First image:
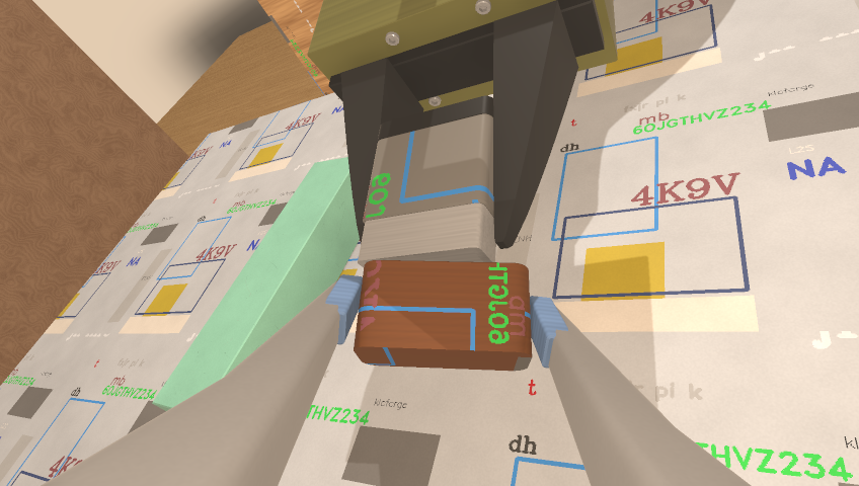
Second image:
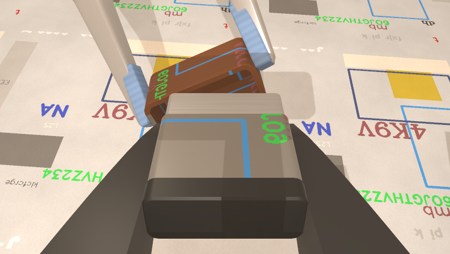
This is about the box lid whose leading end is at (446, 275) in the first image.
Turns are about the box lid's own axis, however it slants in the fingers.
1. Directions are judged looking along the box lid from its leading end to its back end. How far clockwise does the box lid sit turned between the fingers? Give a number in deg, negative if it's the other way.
7
